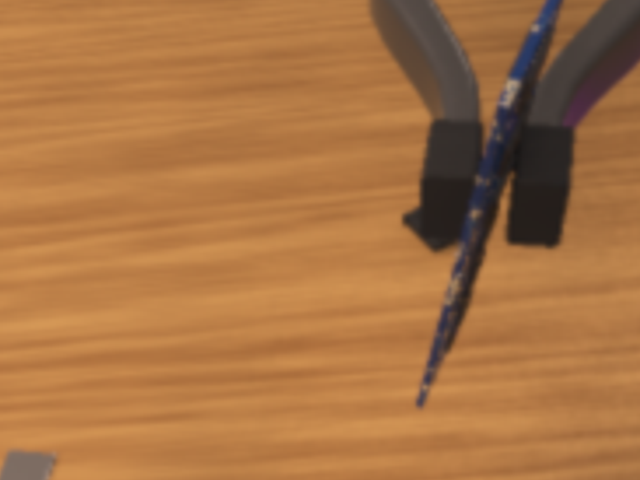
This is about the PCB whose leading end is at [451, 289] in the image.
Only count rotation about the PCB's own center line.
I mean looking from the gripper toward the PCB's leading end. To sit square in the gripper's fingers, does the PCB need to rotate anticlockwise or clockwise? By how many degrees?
Clockwise, 7°

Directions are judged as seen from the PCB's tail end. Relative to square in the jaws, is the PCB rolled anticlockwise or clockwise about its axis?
Anticlockwise

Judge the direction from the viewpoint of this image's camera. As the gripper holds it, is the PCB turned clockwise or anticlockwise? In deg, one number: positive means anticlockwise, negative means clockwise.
-7

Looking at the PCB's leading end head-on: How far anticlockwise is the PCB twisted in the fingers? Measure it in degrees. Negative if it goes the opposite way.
-7
